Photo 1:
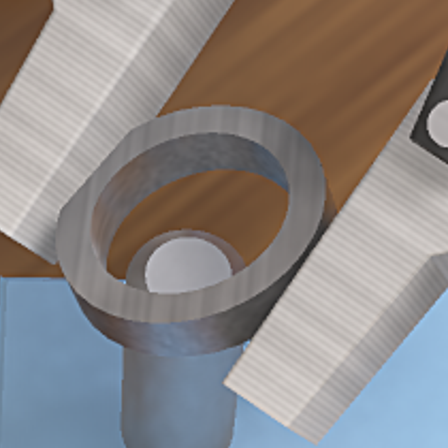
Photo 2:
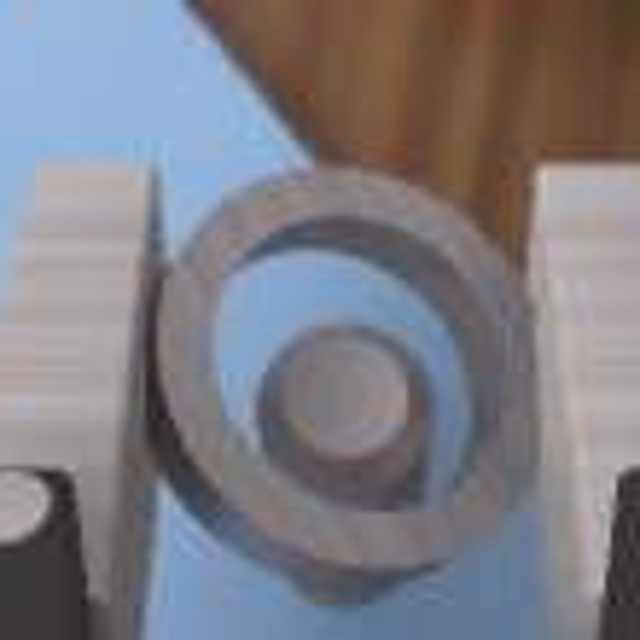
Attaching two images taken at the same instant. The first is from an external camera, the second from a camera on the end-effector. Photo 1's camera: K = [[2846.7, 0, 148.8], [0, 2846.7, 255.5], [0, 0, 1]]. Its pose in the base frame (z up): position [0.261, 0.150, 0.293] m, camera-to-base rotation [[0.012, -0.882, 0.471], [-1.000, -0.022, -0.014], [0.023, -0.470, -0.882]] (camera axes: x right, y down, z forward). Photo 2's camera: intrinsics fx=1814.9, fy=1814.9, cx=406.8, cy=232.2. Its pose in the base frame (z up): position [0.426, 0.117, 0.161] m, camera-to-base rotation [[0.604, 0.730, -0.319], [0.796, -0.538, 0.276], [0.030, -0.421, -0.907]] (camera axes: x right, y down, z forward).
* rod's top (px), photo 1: (188, 275)
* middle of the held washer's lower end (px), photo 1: (204, 247)
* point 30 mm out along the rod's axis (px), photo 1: (200, 120)
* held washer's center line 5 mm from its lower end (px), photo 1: (190, 215)
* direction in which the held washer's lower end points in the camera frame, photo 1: [0.28, 0.62, 0.73]
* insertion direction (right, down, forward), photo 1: [-0.02, 0.47, 0.88]
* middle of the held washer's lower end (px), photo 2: (333, 389)
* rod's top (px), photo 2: (345, 396)
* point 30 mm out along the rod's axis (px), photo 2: (344, 206)
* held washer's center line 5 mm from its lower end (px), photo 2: (360, 362)
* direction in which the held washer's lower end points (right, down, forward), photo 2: [-0.39, 0.41, 0.83]
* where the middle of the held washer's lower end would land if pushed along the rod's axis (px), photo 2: (333, 413)
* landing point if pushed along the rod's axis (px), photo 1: (202, 271)

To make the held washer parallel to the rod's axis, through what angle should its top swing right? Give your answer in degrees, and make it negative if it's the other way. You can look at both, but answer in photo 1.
18

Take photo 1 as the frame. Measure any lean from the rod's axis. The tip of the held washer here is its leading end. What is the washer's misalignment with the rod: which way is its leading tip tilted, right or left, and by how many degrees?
Right, 18 degrees

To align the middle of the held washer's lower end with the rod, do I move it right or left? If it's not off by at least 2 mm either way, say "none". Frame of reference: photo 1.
none

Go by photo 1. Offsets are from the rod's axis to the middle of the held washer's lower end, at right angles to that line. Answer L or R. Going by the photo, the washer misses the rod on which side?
R

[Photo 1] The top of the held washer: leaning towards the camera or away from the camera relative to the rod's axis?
away

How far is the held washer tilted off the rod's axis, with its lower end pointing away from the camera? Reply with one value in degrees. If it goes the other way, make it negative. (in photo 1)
-11
